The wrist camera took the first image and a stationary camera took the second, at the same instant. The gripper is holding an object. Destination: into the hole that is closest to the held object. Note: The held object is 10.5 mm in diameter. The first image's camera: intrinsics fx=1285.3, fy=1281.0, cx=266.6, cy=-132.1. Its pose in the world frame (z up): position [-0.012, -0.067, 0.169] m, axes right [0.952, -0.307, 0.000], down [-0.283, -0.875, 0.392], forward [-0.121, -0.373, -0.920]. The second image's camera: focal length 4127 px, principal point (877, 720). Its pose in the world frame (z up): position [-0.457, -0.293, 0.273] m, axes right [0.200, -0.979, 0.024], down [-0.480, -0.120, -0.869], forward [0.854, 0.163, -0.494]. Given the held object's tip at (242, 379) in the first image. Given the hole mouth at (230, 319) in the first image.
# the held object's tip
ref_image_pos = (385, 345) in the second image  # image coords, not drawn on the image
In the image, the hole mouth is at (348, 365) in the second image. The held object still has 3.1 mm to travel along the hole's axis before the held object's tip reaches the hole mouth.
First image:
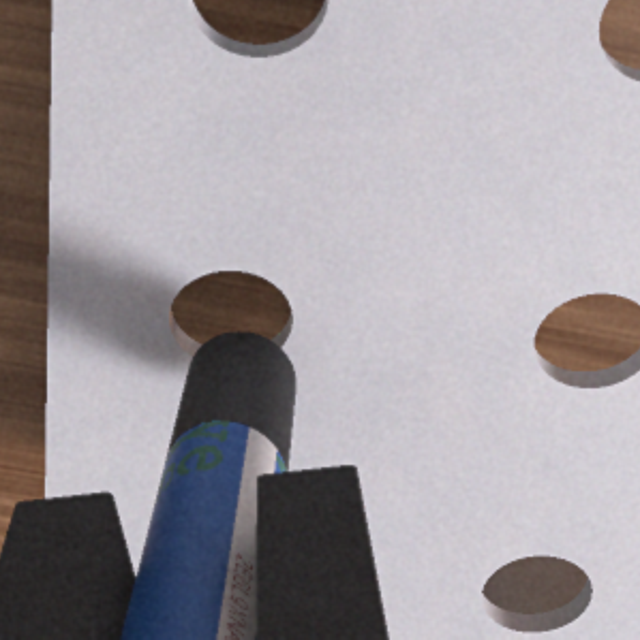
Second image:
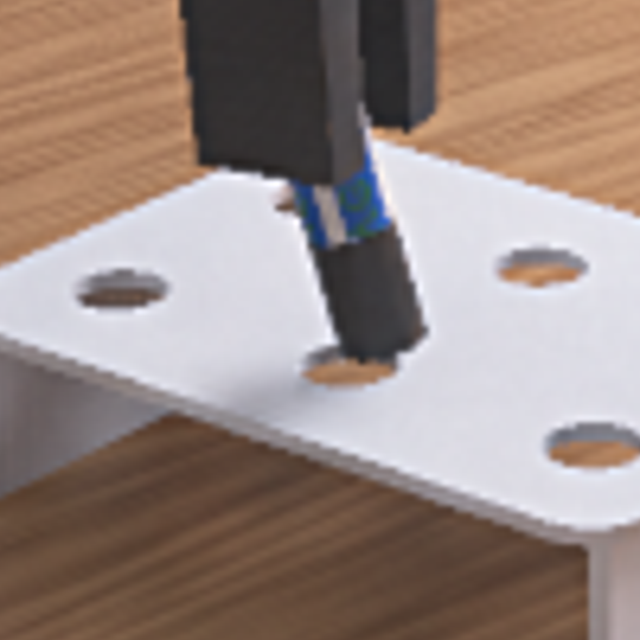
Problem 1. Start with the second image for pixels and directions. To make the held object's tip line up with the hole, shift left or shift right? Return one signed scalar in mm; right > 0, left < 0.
-4.3

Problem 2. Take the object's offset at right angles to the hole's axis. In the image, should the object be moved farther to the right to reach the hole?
No

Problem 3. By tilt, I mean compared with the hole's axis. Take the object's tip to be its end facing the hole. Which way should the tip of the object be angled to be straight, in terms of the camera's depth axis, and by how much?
Away from the camera, 4.3°

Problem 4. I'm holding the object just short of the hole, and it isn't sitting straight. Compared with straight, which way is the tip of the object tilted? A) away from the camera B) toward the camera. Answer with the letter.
B

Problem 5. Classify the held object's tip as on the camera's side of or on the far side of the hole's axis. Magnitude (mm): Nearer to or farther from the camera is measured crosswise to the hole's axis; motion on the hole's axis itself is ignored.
Camera's side, 1.8 mm

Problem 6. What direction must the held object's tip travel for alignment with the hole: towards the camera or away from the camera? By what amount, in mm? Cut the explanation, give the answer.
Away, 1.8 mm
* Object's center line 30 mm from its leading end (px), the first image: (202, 610)
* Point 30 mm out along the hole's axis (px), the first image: (220, 604)
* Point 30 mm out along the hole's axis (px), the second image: (337, 120)
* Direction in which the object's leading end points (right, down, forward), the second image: [0.21, 0.87, 0.44]
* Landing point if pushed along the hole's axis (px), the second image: (385, 370)
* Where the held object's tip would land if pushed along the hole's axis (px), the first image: (242, 355)
